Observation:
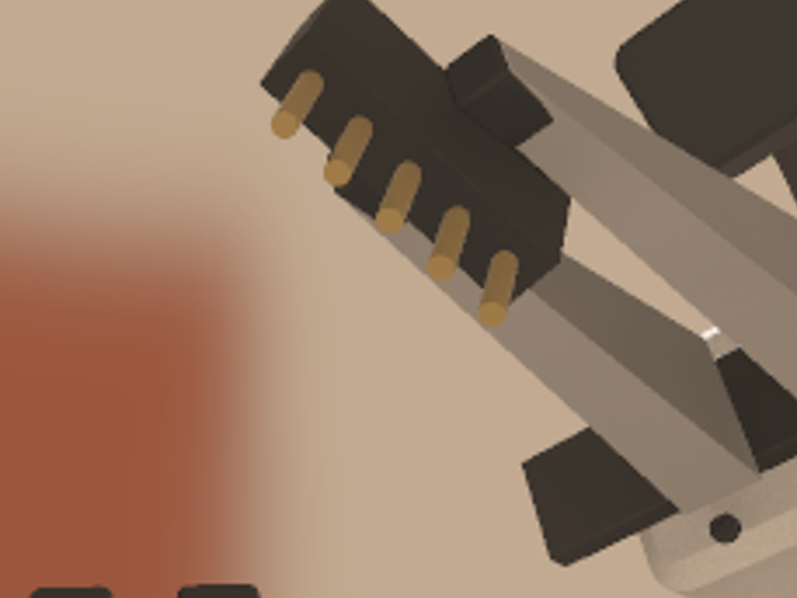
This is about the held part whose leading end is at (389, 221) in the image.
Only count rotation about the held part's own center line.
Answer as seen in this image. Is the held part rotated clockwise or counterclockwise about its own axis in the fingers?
Counterclockwise

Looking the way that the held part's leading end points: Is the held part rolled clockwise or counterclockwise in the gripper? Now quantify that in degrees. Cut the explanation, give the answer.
8° clockwise

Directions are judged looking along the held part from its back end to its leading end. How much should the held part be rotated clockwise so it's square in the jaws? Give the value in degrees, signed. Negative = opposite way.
-8

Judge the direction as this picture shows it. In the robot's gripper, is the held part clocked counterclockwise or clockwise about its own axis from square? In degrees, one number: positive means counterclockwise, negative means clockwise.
+8
